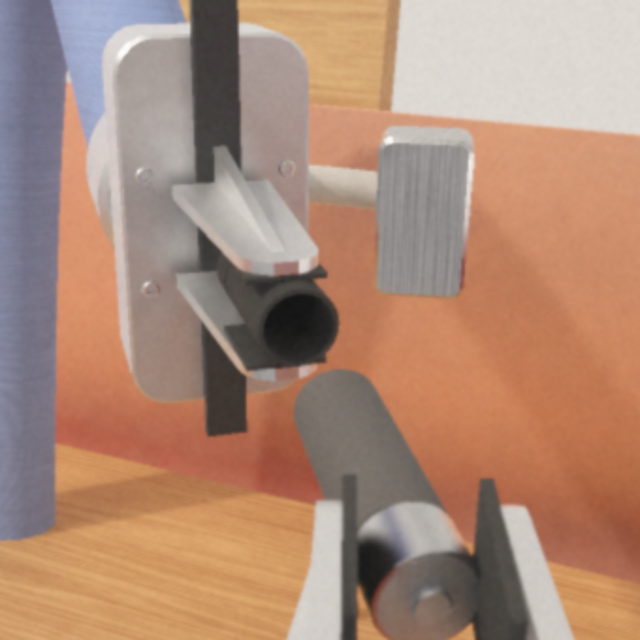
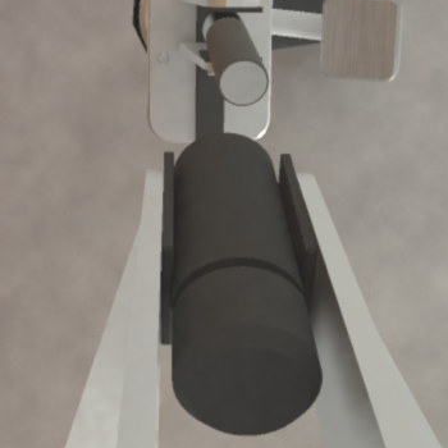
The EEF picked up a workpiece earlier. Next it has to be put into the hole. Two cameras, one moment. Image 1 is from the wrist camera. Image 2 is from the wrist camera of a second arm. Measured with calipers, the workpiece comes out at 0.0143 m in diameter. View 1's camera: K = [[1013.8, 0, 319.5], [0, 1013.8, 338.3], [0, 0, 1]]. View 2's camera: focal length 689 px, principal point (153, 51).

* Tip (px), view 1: (336, 407)
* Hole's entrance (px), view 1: (298, 328)
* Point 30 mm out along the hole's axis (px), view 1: (338, 381)
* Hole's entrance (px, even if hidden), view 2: (223, 175)
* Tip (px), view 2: (243, 83)
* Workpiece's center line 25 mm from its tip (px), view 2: (232, 52)
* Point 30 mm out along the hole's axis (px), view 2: (215, 101)
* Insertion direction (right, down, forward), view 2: [-0.03, 0.40, -0.92]
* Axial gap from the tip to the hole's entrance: 60.8 mm
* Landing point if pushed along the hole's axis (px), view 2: (271, 220)
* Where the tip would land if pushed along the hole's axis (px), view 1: (253, 290)

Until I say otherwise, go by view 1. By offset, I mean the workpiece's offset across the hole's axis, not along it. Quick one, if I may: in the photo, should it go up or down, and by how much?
Down, 9.8 mm

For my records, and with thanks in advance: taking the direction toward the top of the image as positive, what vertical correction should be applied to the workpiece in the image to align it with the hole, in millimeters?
-9.8 mm

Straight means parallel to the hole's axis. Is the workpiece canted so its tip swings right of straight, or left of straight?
Right

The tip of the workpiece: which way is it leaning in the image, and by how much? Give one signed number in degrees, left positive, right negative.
-4.2°

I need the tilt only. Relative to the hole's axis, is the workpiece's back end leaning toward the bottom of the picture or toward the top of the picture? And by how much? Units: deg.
2.5° down

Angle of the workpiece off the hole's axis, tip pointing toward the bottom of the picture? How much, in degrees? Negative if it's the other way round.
-2.5

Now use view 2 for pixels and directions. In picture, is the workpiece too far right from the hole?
Yes

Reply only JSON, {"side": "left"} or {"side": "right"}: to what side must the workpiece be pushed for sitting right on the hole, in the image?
{"side": "left"}

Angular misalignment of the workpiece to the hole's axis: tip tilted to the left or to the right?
Right

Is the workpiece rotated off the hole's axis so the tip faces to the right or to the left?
Right
